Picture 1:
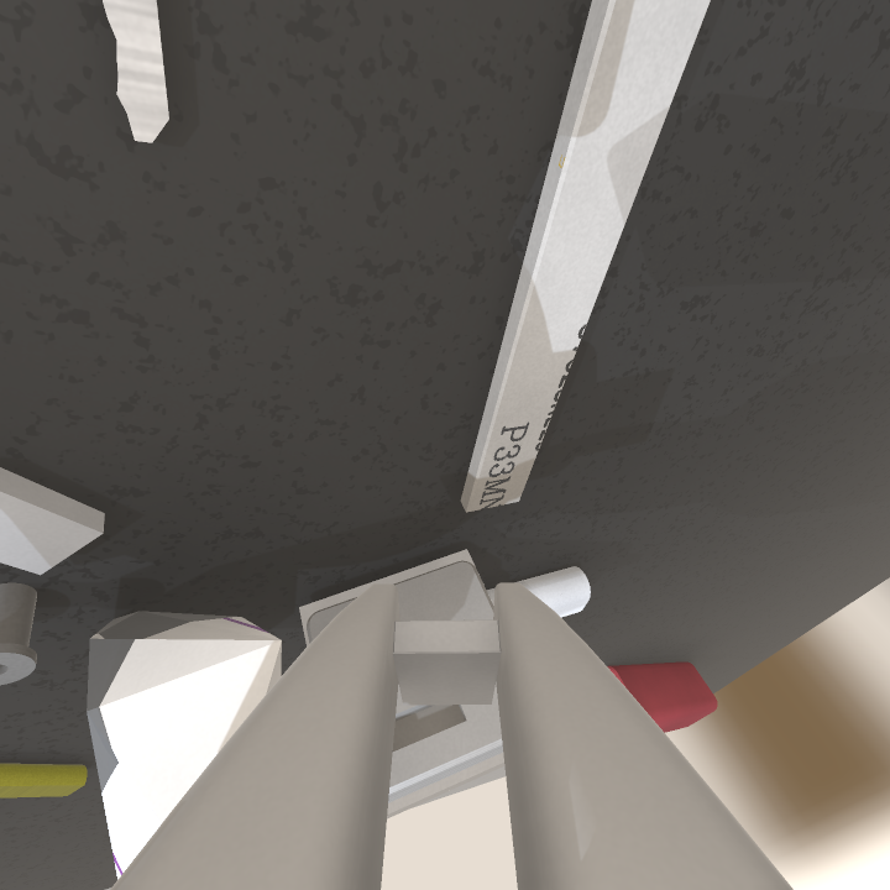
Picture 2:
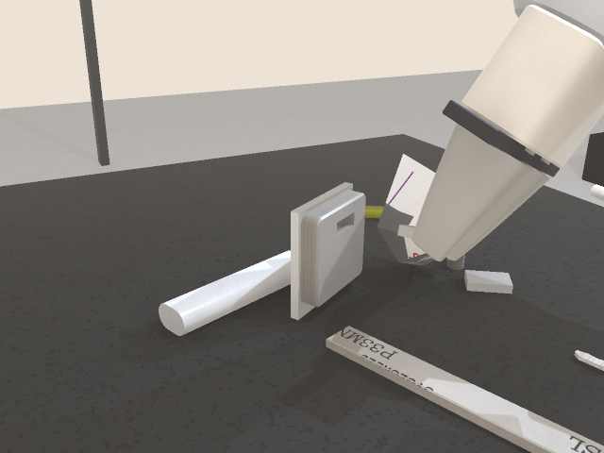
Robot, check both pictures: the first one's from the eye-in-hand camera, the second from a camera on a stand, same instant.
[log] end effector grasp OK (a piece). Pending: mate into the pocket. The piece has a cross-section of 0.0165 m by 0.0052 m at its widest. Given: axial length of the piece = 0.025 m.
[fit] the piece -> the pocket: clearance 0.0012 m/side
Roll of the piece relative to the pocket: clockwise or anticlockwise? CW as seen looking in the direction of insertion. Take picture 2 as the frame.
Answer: clockwise
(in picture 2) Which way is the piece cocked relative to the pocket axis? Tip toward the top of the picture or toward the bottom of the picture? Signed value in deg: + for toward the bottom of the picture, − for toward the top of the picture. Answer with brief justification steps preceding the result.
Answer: Tip at (404, 230)
10 mm back along its center line: (423, 234)
If it were straight, that would be at (424, 234)
The difference has a component of 0.2 px toward the bottom of the picture
At about 2.08 px/mm, that's 0.2 / 2.08 = 0.1 mm
Its back end leans asin(0.1 / 10) = 1° that way, so its tip points toward the top of the picture
Final answer: -1
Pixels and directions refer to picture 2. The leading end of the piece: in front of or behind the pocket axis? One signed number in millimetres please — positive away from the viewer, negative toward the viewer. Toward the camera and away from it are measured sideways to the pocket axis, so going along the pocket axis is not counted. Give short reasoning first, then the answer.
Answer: Picture 2: tip at (404, 230), pocket at (345, 224)
Picture 1: tip at (447, 690), pocket at (425, 719)
Let g be the gap along the axis, d the offset away from picture 2's camera, and s the offset downward in picture 2
s ≈ -3.8 mm
In picture 2 it looks 28.7 mm out along the axis: 0.9 g + 0.44 d = 28.7
In picture 1 it looks 5.2 mm across the axis (right is positive): -0.95 d + 0.3 s = 5.2
Solving: g = 35.2 mm, d = -6.7 mm
Final answer: -6.7
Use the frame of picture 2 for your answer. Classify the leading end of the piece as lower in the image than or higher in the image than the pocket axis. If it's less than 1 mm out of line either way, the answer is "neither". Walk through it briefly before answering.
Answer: Tip at (404, 230), pocket at (345, 224)
Gap along the axis ≈ 35.1 mm
Pushed straight in, it lands at (341, 215)
Its miss has a component of 7.3 px toward the top of the picture
Scale that way ≈ 1.92 px/mm
Offset = 7.3 / 1.92 = 3.8 mm
Final answer: higher
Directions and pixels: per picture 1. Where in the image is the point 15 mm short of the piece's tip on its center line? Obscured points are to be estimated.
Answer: (447, 660)
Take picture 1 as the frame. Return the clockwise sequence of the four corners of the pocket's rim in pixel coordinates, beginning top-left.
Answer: (383, 719), (455, 689), (466, 720), (392, 752)
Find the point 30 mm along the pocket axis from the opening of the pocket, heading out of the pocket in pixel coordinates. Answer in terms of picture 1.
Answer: (416, 677)
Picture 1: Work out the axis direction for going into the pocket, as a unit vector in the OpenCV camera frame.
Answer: [0.03, 0.67, 0.74]
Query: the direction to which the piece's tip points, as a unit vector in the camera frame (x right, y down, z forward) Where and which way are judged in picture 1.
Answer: [0.01, 0.68, 0.73]
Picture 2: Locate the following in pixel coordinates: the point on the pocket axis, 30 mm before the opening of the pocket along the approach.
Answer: (398, 236)
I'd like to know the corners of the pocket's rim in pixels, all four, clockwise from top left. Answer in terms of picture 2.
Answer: (336, 223), (354, 211), (353, 225), (336, 236)
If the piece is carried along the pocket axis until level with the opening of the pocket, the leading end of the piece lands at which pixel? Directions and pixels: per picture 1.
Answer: (451, 738)
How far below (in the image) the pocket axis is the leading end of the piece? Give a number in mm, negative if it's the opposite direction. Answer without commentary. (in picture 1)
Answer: 4.2
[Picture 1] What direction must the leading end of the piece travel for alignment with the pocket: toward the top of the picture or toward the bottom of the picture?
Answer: up
